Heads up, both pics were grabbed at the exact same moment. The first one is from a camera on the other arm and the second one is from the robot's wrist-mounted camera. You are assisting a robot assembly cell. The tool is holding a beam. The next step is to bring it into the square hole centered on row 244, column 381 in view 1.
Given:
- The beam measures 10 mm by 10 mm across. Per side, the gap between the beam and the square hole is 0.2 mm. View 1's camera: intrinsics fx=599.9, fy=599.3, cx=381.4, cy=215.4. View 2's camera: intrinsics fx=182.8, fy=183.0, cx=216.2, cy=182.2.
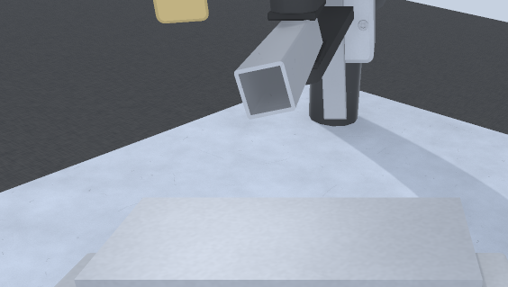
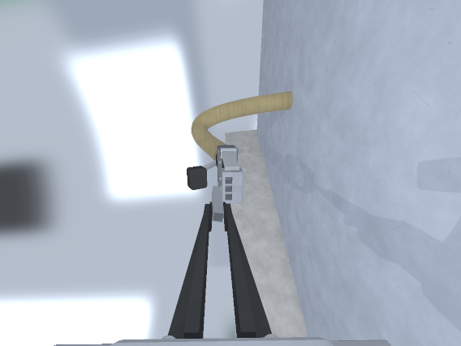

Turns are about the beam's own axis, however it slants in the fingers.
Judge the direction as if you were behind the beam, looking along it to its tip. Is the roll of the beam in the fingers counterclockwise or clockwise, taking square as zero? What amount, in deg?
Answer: Clockwise, 11.2 degrees
